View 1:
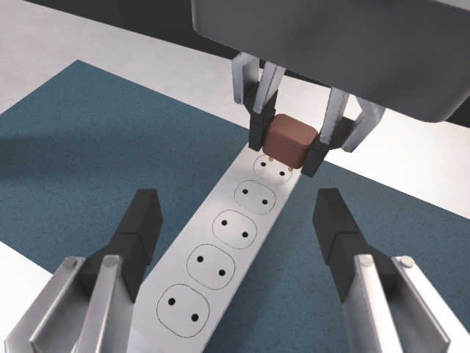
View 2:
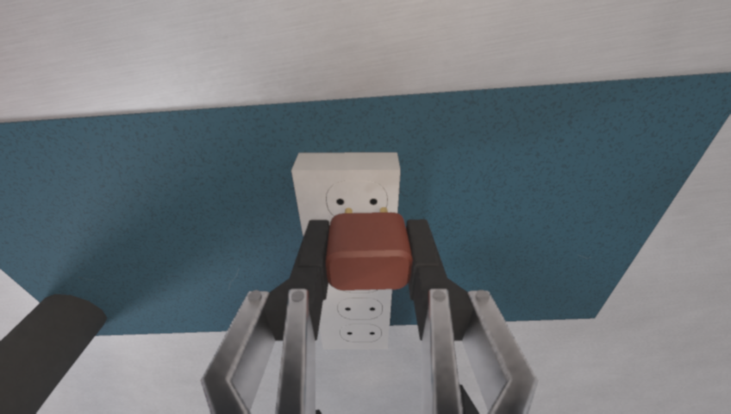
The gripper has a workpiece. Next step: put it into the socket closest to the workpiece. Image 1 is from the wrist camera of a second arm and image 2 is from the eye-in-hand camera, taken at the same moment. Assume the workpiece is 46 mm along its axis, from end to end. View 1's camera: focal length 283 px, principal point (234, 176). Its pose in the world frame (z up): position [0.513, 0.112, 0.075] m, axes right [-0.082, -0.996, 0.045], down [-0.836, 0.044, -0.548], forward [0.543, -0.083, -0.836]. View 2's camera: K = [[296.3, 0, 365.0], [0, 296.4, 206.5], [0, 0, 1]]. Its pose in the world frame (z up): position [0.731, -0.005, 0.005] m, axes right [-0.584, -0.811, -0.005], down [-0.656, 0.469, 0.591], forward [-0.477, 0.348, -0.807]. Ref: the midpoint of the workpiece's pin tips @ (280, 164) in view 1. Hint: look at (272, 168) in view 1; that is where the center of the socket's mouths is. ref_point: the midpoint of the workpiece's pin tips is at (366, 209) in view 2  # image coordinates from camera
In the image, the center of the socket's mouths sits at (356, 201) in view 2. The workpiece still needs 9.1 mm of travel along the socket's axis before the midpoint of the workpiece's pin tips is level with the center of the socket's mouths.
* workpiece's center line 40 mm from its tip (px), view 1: (291, 134)
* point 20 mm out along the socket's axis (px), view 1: (276, 155)
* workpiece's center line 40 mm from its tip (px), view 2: (368, 263)
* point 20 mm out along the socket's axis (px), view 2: (355, 224)
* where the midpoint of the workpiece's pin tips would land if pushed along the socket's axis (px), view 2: (366, 200)
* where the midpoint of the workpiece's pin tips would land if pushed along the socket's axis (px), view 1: (278, 170)

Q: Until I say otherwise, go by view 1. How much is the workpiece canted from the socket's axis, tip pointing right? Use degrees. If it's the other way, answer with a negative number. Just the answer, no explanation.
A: -2.0

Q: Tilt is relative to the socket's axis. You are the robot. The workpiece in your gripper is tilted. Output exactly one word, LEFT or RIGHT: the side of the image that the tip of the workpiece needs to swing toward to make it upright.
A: RIGHT

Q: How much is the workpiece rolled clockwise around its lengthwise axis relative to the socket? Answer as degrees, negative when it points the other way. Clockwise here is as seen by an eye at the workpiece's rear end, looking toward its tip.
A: 0.0

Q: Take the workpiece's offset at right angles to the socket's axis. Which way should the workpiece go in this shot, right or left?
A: It should go left.

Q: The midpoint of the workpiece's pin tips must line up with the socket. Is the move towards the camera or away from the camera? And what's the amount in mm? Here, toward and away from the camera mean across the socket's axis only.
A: 0 mm

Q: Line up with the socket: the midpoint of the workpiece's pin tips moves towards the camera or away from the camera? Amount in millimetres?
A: 0 mm
